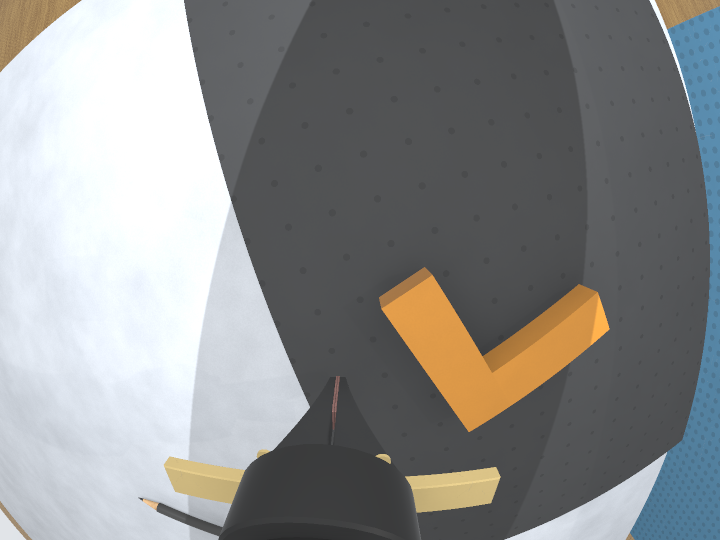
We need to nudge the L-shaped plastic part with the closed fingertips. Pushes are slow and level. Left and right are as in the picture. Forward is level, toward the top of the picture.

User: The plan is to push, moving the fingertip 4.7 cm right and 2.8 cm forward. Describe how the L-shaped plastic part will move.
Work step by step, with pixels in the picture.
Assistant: The push goes from (338, 384) to (432, 334).
In the picture, it goes mostly right.
The center of mass is at (497, 351).
The push's line passes above the center of mass.
Pushing right, above the center of mass, turns it clockwise.
Answer: It slides, and turns clockwise by about 10° (seen from above).
